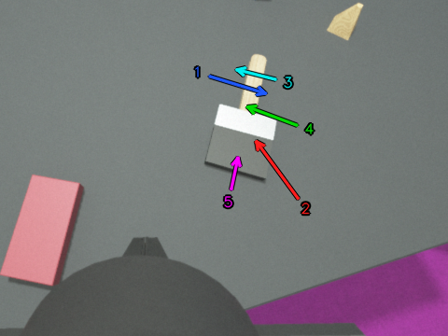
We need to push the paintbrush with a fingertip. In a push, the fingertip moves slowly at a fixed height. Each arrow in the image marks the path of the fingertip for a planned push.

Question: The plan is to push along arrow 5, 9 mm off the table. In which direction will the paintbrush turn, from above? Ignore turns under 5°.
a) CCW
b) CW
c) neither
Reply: c
